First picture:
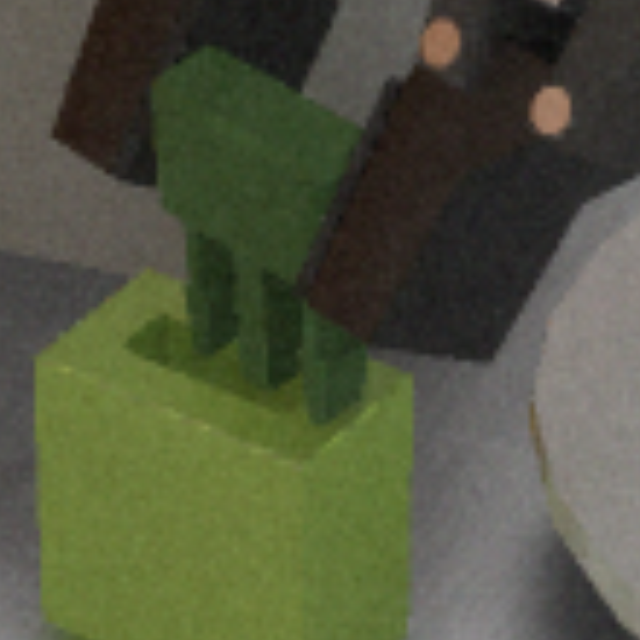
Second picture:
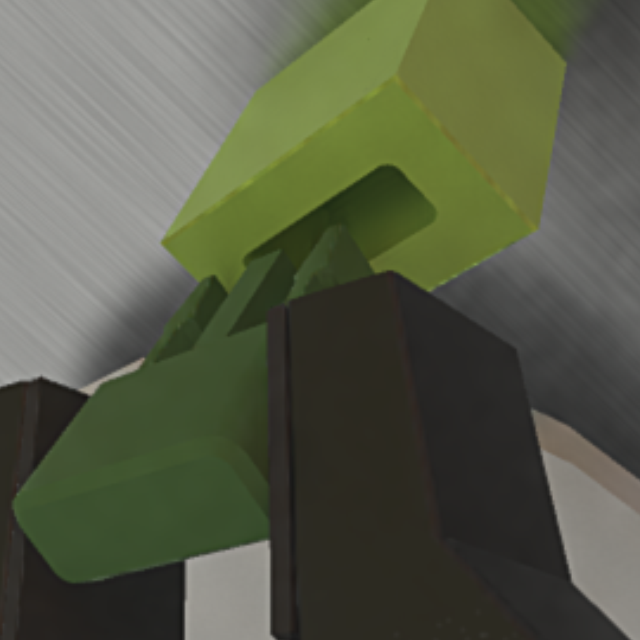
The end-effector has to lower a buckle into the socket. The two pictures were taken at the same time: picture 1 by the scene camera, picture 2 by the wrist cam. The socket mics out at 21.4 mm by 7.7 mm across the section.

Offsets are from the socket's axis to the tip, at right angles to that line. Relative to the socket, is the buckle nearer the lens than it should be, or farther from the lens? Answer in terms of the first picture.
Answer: Nearer

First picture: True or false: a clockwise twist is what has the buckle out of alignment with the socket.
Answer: True

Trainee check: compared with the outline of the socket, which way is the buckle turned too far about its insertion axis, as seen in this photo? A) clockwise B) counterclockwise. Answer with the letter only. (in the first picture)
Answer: A

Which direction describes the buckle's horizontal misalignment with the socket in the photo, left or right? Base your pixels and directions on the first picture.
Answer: Right

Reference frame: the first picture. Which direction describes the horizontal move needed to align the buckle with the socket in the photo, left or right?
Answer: Left

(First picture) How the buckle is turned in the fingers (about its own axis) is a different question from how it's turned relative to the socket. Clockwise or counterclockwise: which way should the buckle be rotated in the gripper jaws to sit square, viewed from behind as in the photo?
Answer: Clockwise

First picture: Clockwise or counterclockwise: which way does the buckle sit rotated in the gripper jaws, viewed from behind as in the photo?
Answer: Counterclockwise

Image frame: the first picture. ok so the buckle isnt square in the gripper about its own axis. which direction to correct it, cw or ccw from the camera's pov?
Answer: cw

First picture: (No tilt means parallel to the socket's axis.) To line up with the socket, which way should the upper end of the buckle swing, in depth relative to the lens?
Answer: Away from the lens

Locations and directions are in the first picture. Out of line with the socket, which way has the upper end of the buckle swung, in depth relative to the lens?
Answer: Toward the lens

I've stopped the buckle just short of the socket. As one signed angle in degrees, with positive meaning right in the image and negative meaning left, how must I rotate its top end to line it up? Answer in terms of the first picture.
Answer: 3°

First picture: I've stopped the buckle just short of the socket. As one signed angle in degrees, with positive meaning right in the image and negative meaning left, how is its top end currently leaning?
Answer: -3°
